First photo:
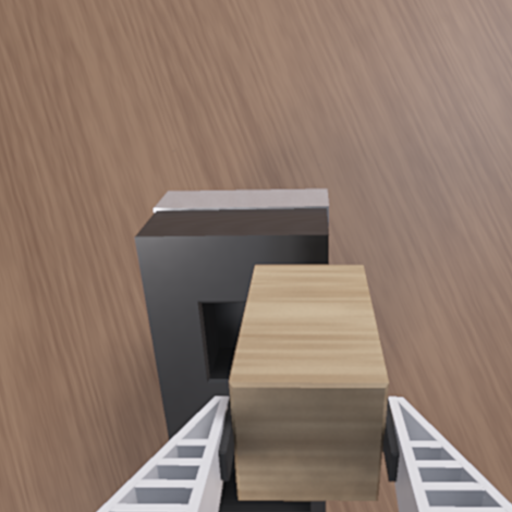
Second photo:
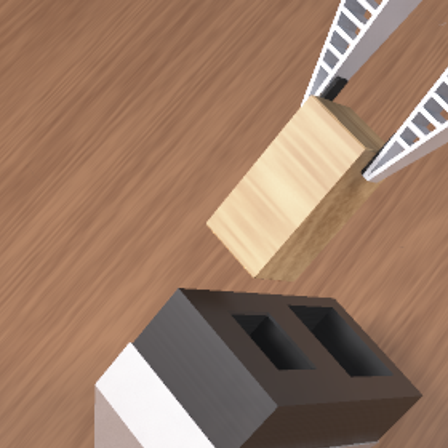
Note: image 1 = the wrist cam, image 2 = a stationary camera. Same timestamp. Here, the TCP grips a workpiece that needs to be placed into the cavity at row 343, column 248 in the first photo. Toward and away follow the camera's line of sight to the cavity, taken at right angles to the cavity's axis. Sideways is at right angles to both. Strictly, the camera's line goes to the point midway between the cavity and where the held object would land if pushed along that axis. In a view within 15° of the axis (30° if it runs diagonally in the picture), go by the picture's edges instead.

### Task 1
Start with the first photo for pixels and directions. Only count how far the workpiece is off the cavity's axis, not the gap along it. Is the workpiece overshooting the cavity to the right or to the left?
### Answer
right
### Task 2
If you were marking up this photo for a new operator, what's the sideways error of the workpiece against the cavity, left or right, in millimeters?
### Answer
Right, 20 mm
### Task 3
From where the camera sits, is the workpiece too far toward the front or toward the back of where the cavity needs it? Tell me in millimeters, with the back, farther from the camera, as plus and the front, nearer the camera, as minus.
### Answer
-29 mm
